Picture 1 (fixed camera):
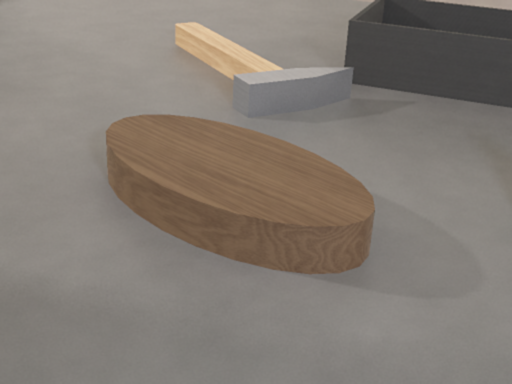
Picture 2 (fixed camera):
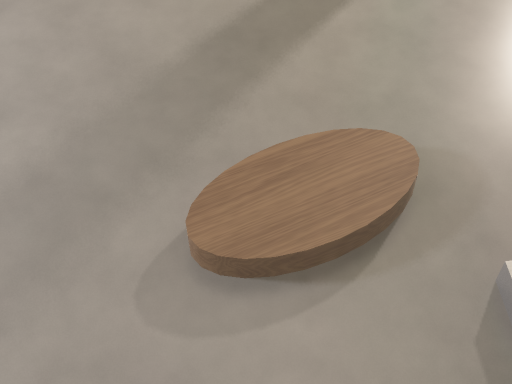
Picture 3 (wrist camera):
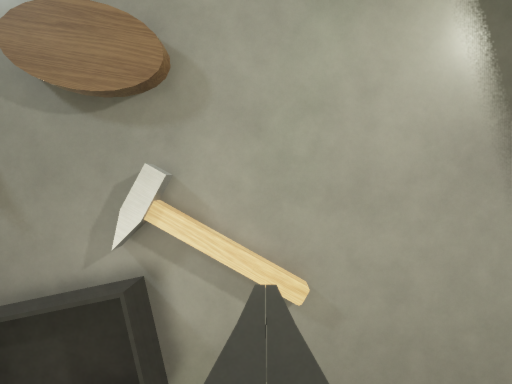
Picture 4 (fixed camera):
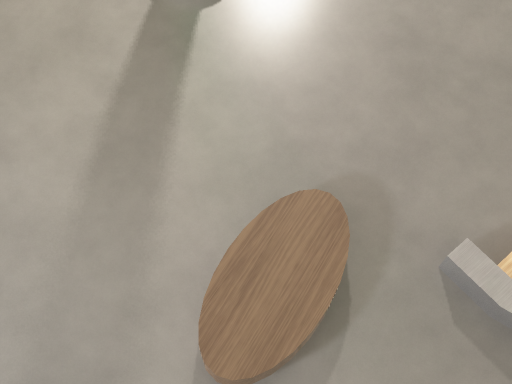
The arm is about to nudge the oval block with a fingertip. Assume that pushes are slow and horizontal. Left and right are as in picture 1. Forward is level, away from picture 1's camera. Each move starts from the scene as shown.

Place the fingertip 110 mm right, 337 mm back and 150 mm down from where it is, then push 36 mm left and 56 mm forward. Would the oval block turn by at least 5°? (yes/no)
no

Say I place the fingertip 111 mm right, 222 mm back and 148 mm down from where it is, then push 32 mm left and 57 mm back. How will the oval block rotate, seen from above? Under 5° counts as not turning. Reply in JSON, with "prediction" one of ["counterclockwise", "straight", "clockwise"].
{"prediction": "clockwise"}

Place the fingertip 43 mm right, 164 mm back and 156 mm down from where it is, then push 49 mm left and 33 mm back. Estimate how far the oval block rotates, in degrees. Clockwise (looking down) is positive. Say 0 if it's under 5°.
-21
